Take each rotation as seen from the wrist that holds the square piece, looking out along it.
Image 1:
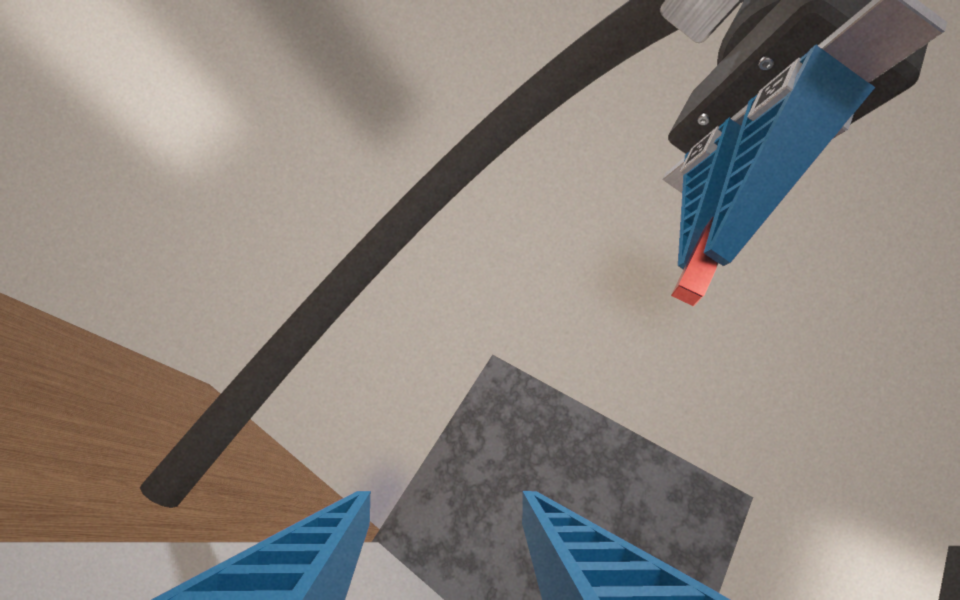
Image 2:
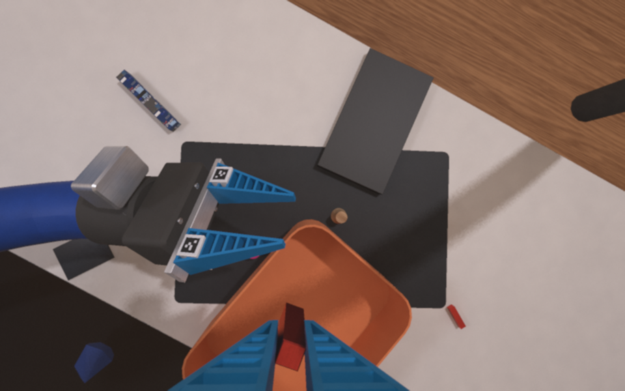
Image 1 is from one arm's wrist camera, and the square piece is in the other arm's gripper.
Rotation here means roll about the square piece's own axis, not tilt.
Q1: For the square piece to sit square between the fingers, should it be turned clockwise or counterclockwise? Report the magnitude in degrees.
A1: Counterclockwise, 19°
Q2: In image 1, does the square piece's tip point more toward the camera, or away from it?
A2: Toward
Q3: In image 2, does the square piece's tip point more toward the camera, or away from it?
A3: Away
